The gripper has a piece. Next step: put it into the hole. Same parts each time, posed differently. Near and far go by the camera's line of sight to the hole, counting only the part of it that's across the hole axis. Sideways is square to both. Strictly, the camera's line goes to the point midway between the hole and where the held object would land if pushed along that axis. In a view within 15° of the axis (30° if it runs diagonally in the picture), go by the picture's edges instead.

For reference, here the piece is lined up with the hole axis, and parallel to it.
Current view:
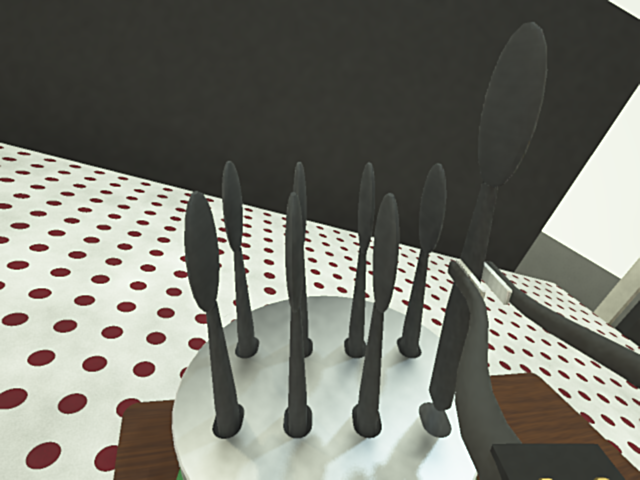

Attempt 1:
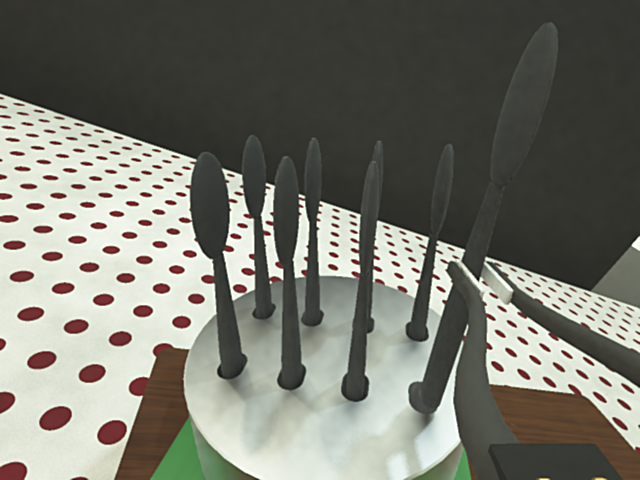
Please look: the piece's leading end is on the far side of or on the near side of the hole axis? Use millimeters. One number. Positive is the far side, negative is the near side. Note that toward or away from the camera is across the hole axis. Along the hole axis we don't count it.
-4
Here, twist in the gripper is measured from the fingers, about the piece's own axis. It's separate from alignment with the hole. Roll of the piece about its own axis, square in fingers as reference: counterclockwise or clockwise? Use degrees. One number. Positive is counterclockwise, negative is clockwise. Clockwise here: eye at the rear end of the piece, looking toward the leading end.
-12
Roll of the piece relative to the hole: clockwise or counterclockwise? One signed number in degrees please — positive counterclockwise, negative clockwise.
0
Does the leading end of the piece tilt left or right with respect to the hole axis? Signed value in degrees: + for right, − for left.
-4
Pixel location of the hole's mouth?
(422, 396)
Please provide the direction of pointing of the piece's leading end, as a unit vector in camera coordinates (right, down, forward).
[-0.08, 0.89, 0.45]

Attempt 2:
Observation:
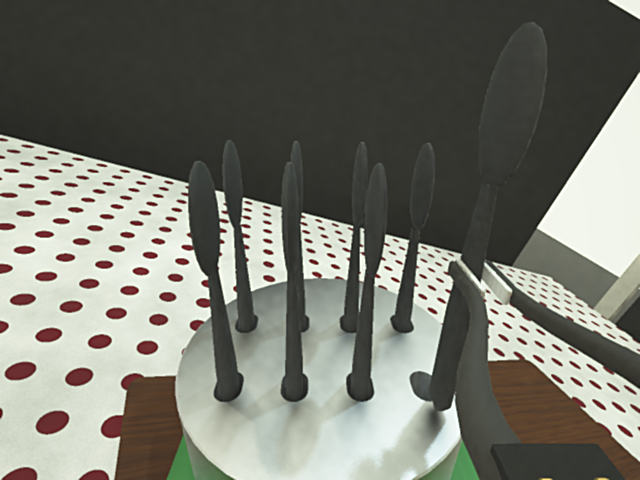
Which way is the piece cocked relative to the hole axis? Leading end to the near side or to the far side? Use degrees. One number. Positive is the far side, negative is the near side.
0
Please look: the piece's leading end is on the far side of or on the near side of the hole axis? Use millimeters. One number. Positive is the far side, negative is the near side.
-10
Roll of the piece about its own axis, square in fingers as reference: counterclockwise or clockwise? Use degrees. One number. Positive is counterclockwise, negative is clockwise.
0
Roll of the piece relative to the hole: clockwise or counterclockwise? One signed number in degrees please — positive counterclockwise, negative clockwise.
0
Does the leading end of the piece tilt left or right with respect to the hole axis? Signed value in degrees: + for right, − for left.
0
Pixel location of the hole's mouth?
(424, 385)
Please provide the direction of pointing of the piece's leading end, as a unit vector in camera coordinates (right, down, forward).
[-0.01, 0.90, 0.44]

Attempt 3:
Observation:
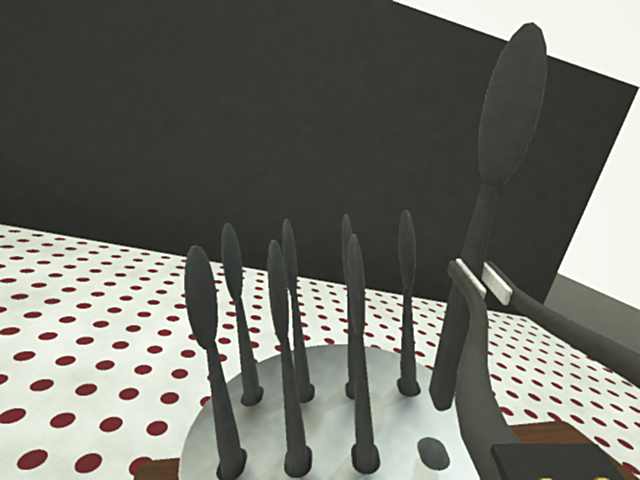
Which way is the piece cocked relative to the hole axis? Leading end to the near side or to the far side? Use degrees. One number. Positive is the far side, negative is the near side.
+9
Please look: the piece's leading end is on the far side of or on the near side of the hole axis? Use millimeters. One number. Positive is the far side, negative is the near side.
+2
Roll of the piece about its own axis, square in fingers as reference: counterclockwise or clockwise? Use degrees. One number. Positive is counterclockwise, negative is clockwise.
0
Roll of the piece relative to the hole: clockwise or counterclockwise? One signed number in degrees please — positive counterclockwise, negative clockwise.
+1
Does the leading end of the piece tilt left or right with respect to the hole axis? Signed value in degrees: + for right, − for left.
-8
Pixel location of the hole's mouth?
(433, 453)
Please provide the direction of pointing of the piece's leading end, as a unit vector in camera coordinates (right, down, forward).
[-0.01, 0.90, 0.44]

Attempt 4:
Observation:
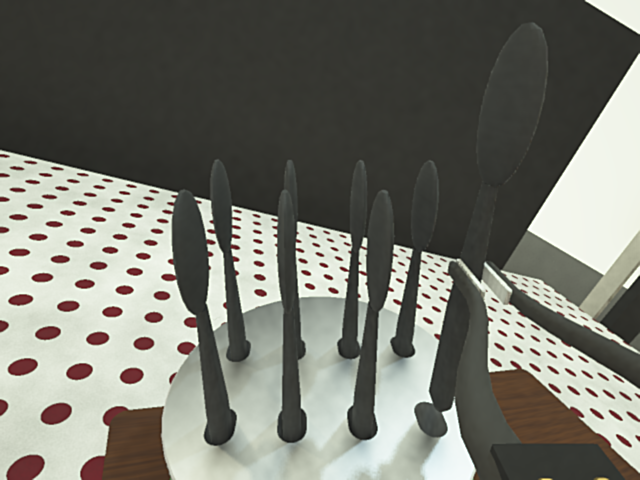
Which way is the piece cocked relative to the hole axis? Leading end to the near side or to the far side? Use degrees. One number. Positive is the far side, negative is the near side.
0
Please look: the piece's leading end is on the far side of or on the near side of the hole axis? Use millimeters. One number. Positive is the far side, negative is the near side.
+1
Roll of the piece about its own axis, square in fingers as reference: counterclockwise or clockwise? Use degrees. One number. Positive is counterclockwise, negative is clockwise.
+2
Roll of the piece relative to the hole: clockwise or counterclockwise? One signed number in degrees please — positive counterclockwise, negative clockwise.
0
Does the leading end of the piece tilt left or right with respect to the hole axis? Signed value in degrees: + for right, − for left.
0
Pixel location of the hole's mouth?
(430, 418)
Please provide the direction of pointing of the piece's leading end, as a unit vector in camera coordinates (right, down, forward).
[-0.02, 0.90, 0.43]

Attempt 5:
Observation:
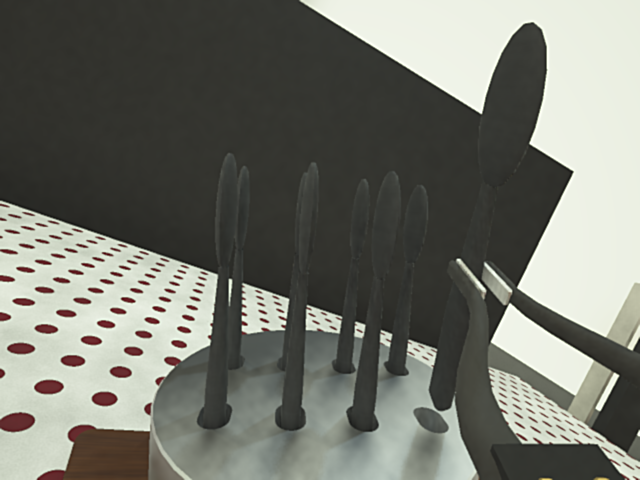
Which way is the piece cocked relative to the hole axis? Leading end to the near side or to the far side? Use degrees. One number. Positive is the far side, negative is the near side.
+19
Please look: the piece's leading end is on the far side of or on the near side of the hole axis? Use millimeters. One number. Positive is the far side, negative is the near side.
+1
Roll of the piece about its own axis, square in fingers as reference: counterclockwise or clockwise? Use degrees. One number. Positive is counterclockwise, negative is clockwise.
0
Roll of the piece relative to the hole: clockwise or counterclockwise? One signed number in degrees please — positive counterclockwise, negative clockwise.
-4
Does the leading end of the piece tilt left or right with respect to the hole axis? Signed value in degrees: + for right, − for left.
-3
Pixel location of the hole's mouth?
(430, 419)
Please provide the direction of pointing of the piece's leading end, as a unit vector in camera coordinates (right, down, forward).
[-0.01, 0.90, 0.44]

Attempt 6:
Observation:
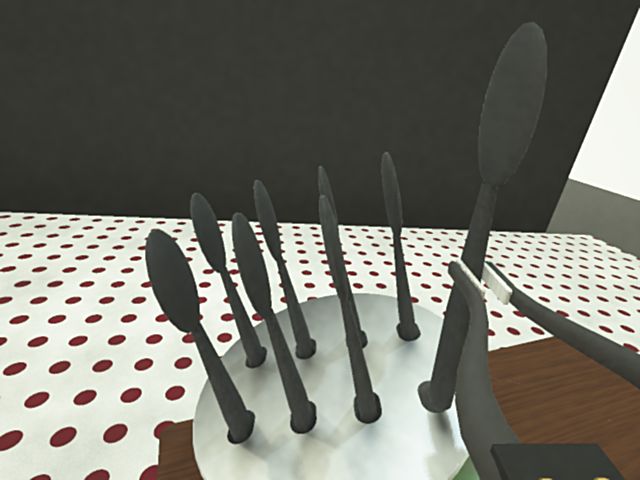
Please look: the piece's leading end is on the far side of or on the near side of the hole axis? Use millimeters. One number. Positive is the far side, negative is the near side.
-7
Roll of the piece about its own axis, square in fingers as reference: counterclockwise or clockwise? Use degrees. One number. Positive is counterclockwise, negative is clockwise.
0
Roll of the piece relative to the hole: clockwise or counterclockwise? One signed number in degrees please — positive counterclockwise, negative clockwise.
0
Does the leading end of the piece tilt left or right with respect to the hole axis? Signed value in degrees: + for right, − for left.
-12
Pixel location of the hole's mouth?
(433, 395)
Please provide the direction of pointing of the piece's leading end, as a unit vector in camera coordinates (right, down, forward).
[-0.01, 0.90, 0.44]
